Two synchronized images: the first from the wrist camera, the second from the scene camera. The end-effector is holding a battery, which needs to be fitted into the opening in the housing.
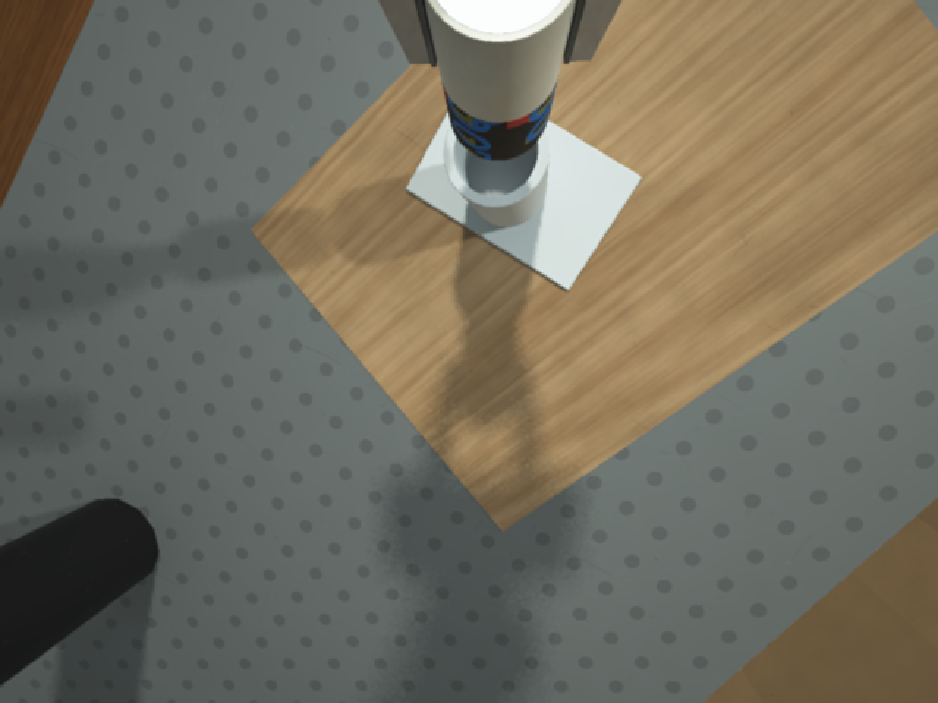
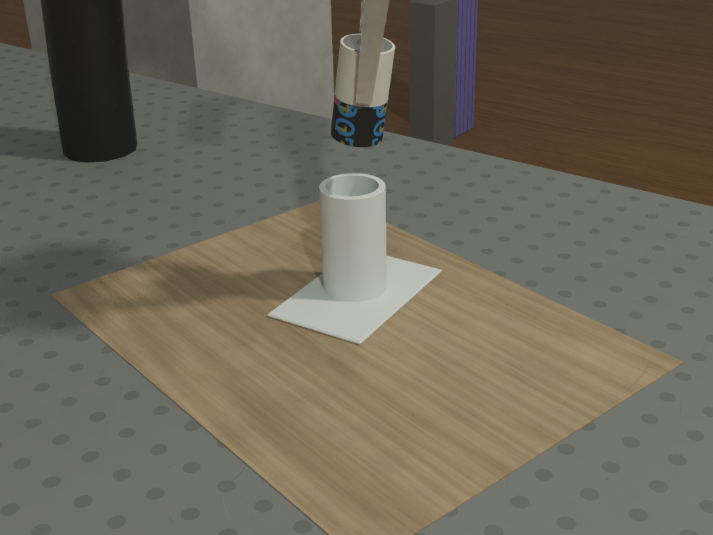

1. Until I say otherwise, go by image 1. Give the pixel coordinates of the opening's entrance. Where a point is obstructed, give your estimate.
[495, 151]
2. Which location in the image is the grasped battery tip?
[498, 110]
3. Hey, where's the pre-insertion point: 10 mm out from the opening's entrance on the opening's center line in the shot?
[493, 145]
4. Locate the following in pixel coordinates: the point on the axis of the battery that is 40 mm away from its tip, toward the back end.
[499, 28]
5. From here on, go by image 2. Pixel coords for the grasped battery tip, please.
[356, 135]
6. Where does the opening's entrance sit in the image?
[352, 185]
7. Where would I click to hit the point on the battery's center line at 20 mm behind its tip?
[360, 106]
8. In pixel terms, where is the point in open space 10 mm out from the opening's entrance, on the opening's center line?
[351, 171]
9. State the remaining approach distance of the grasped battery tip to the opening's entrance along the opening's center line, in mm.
36 mm
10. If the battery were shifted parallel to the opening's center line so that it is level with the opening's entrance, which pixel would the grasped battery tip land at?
[357, 188]
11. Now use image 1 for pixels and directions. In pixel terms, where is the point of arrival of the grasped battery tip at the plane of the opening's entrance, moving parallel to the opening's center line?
[506, 141]
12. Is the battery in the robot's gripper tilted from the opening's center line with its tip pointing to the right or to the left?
Left
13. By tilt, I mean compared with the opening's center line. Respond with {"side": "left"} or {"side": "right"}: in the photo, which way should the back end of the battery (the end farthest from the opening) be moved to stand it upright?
{"side": "left"}
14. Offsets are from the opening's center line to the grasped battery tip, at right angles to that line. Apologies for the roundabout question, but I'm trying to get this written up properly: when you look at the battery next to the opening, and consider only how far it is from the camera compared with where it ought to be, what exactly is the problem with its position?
It's too far from the camera
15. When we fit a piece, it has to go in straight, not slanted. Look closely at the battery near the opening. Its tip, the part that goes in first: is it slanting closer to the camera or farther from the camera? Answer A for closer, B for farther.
A
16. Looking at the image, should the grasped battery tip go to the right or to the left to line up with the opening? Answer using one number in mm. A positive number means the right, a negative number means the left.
-5
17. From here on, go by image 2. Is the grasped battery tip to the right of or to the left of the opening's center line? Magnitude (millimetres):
Right, 4 mm
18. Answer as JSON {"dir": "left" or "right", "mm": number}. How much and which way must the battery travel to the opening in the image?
{"dir": "left", "mm": 4}
